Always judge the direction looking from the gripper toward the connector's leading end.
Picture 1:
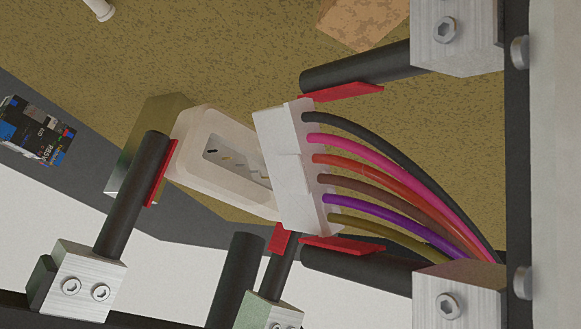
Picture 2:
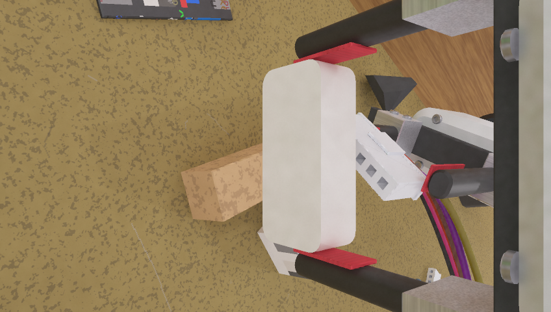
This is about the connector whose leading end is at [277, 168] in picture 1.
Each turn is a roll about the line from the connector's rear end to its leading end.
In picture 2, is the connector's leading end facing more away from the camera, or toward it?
toward
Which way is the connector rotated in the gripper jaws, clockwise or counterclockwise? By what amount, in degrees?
18.4 degrees counterclockwise
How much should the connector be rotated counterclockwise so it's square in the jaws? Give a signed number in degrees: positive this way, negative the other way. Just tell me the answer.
-18.4
